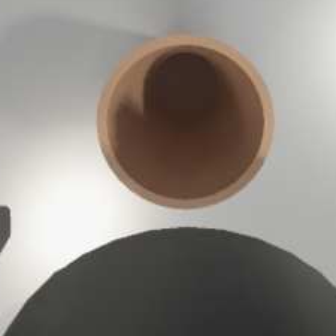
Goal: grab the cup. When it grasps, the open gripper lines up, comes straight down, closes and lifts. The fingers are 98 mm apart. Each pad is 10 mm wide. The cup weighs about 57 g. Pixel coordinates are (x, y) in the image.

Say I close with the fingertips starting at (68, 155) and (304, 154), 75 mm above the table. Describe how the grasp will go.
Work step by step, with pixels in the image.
Way in: clear.
The fingers overlap it by 34 mm from their tips.
Width at the pads: 54 mm
Once gripped, the pads press on it about 20° from head-on.
Weight: about 57 g
Center of mass: (185, 98), 21 mm horizontally from the middle of where it's gripped
The pads can hold that.
Answer: It's held firmly, and lifts cleanly.
